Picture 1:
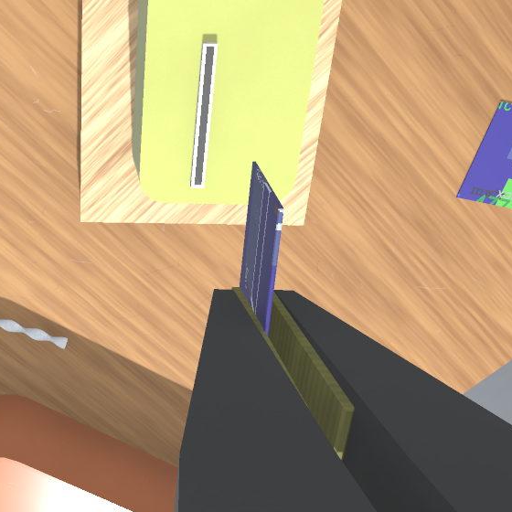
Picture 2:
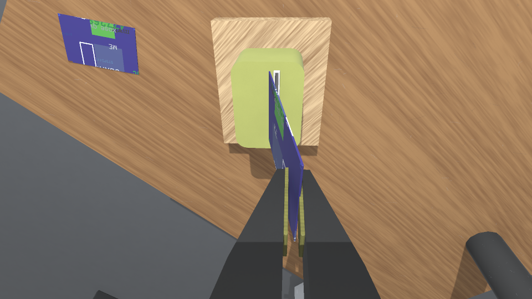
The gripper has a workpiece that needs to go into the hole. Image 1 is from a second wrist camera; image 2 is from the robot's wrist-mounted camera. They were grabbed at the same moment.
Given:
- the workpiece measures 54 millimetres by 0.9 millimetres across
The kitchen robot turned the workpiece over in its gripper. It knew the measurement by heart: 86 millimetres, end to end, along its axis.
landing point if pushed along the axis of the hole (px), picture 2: (274, 72)
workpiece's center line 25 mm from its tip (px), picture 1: (248, 269)
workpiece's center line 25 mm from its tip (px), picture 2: (275, 129)
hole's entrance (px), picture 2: (276, 101)
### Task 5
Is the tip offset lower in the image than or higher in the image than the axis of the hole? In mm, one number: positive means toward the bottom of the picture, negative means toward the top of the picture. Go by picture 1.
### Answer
+27.9
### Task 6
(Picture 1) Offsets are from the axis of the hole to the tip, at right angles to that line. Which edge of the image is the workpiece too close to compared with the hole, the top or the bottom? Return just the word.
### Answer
bottom
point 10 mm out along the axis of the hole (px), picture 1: (208, 122)
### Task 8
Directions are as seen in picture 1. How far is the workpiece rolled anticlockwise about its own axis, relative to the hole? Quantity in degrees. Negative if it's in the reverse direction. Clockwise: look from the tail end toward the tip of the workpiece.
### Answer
0
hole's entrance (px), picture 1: (203, 119)
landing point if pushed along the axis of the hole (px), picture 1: (202, 184)
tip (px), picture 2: (269, 108)
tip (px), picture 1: (244, 248)
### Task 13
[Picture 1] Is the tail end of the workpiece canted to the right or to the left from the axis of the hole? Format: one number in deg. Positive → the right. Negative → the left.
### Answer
-12
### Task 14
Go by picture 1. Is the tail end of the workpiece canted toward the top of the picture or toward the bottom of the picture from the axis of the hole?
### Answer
up
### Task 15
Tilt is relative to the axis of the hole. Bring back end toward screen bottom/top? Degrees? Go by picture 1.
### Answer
Toward screen bottom, 7°
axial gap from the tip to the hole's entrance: 76.1 mm
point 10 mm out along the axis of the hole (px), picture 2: (276, 105)
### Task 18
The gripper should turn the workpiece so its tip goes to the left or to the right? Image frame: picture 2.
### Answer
So the tip goes to the right.
